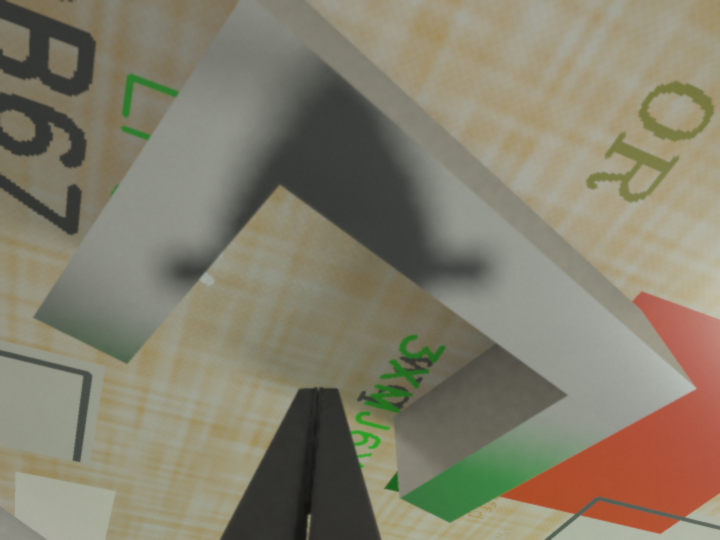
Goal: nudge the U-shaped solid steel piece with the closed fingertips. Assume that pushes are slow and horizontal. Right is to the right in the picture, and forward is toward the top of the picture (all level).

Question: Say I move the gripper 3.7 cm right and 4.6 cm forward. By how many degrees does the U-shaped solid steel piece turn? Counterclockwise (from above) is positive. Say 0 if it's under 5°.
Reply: 0

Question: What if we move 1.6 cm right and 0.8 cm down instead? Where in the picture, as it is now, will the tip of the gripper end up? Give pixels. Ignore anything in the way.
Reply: (386, 368)

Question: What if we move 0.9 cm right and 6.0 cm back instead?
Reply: (357, 525)

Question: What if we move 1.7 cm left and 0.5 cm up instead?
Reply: (243, 410)

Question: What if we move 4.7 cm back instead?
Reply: (326, 501)

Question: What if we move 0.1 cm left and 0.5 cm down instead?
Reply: (314, 377)
